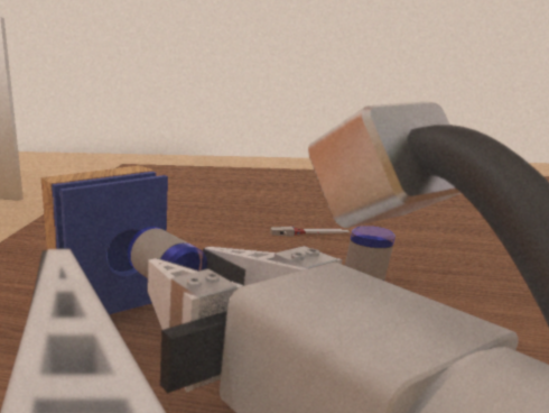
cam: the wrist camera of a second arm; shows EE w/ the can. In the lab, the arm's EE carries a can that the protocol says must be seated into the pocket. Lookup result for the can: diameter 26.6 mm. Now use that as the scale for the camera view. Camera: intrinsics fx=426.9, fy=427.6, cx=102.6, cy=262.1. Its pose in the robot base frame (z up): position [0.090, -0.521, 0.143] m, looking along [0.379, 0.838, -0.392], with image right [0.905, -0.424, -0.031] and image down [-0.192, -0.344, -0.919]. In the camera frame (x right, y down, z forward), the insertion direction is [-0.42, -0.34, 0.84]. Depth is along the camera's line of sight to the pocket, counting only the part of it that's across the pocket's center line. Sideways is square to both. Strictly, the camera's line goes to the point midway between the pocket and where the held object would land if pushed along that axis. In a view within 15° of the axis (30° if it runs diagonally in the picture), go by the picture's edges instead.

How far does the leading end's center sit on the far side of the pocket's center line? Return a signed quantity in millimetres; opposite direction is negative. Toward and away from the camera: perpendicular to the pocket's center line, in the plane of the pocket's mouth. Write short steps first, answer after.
Leading end at (146,248), pocket at (128,253)
Gap along the axis ≈ 23.0 mm
Pushed straight in, it lands at (127,236)
Its miss has a component of 10.1 px toward the camera
Scale that way ≈ 1.34 px/mm
Offset = 10.1 / 1.34 = 7.5 mm
=> -7.5
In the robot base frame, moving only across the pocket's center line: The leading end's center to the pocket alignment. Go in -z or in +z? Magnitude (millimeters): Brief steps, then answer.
Move down in the image ≈ 8.1 mm, along [-0.63, 0.00, -0.78]
Move away from the camera ≈ 7.5 mm, along [0.78, 0.00, -0.63]
z: 8.1 × -0.78 + 7.5 × -0.63 = -11.0 mm
=> -z, 11.0 mm
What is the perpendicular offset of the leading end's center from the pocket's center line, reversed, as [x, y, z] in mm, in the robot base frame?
[0.8, 0.0, -11.0]
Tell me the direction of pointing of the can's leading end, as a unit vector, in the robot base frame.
[0.00, 1.00, 0.00]
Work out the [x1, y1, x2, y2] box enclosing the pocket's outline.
[108, 231, 148, 273]
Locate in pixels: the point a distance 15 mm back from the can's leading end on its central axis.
(161,257)
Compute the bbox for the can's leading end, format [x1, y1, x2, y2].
[129, 229, 163, 267]
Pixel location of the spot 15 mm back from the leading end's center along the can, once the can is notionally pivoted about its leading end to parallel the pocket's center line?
(161,257)
